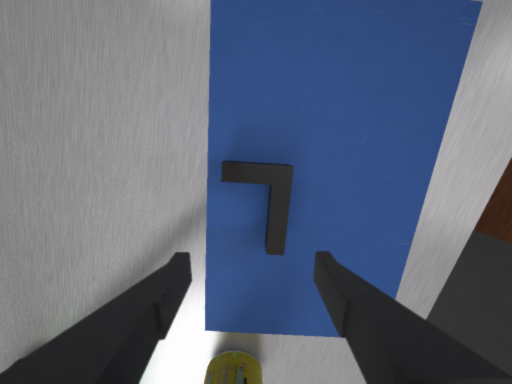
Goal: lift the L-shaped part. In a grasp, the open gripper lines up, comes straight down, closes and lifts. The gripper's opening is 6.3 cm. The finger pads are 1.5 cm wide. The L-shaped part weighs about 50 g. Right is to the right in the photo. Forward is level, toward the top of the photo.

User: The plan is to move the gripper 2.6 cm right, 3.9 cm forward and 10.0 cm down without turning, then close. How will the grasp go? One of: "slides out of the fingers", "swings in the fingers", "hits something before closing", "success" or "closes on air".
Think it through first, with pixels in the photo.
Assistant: Open fingertips: (247, 169) and (310, 169)
Their height above the table: 0.5 cm
Way in: a finger hits the L-shaped part at (239, 179).
Answer: hits something before closing

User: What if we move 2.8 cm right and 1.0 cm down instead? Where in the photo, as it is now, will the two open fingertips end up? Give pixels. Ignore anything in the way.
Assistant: (247, 255) and (357, 254)

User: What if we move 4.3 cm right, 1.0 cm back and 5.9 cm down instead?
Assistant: (267, 233) and (341, 232)

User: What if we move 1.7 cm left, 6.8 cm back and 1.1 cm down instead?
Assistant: (179, 348) and (276, 347)

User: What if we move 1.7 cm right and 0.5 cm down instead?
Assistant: (225, 260) and (341, 260)

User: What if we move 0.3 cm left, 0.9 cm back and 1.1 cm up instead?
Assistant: (179, 298) and (313, 296)

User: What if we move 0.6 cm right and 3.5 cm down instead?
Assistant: (215, 235) and (305, 235)

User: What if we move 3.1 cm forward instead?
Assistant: (186, 209) and (318, 209)
